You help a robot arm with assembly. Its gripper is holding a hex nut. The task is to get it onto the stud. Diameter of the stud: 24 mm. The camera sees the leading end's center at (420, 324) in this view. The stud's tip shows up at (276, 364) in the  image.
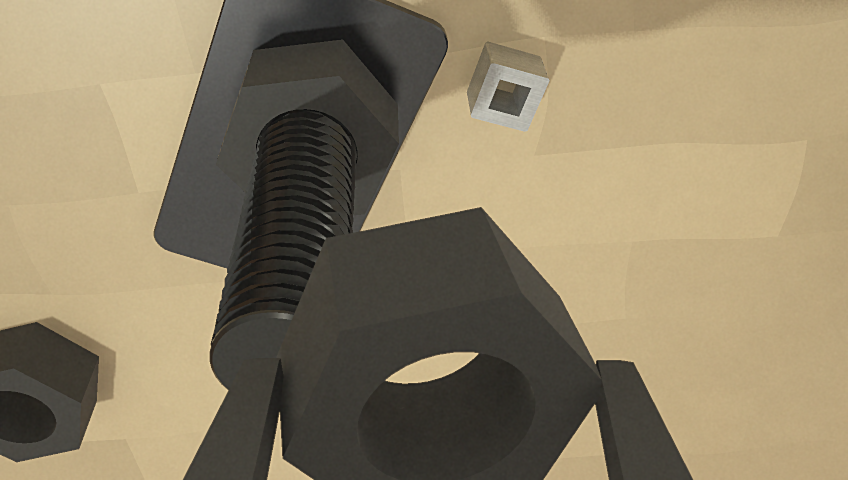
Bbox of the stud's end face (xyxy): [213, 318, 340, 407]
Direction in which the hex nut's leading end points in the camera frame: [-0.18, -0.55, 0.82]
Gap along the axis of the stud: 8 mm
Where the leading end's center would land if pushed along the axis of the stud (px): (418, 290)
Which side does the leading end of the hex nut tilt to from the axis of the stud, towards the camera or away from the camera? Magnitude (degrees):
4 degrees away
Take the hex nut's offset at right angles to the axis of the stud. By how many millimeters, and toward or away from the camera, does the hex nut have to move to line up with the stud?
18 mm away from the camera.
